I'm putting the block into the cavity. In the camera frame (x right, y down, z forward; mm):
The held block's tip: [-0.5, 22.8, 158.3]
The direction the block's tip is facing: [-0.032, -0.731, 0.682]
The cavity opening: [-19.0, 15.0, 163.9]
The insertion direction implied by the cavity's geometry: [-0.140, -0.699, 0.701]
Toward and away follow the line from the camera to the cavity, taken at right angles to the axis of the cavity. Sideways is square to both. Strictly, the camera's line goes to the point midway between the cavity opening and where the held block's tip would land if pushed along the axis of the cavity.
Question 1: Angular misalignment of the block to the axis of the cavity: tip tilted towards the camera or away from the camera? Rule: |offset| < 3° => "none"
none
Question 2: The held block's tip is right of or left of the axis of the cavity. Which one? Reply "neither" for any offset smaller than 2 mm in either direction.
Right
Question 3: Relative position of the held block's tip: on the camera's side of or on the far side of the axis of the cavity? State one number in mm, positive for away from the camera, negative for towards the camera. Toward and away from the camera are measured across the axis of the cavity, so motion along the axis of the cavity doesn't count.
2.1
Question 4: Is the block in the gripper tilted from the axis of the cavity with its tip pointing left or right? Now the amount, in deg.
6° right
